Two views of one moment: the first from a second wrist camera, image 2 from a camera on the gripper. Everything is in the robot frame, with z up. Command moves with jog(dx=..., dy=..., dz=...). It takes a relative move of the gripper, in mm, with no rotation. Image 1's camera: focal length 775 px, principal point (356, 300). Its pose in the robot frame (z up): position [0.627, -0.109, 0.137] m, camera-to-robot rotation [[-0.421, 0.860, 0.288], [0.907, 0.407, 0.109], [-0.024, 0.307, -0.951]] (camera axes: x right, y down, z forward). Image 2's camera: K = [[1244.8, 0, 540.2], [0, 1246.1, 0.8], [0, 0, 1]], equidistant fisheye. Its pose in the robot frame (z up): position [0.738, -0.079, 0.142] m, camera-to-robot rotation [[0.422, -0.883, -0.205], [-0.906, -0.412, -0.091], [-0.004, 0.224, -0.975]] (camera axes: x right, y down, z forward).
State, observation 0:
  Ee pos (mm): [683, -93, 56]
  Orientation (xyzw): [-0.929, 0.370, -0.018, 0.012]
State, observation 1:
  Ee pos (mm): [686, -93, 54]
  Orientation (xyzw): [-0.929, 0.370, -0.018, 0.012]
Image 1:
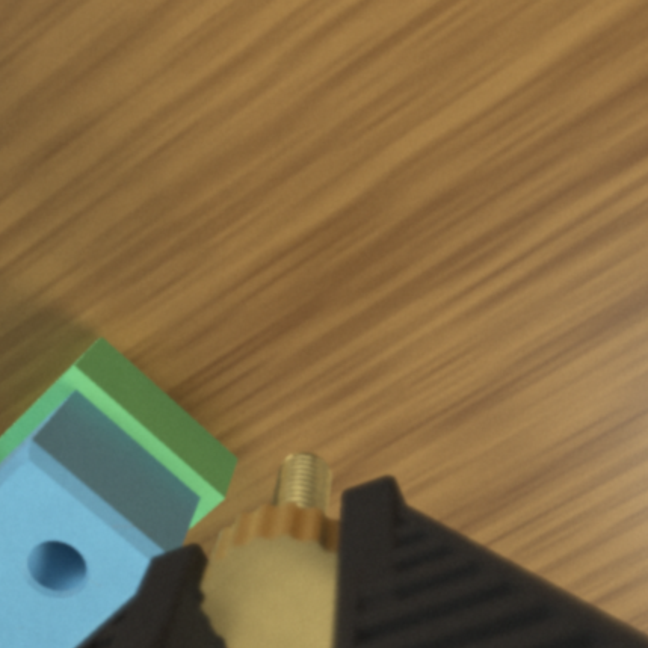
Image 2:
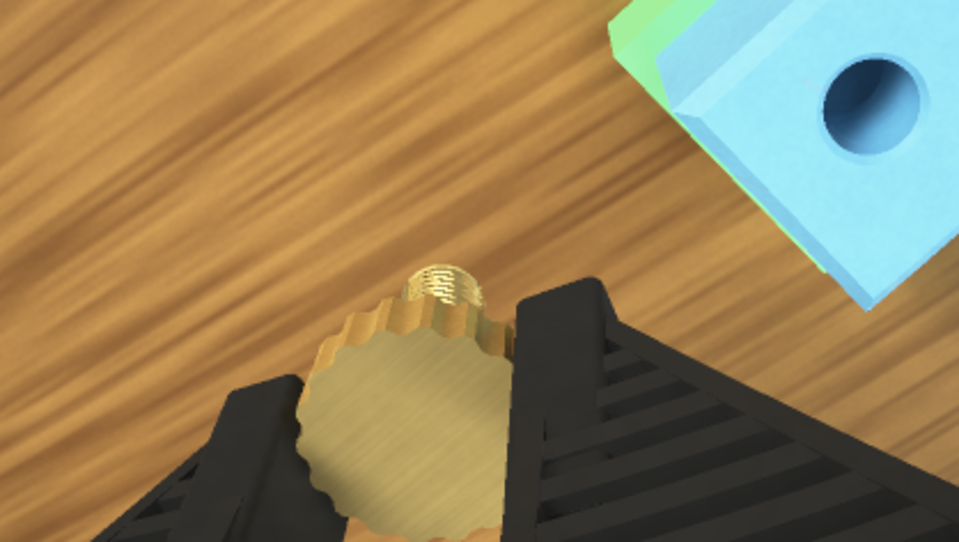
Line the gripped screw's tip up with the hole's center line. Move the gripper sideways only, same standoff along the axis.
jog(dx=34, dy=-29, dz=0)
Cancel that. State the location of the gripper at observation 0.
[683, -93, 56]
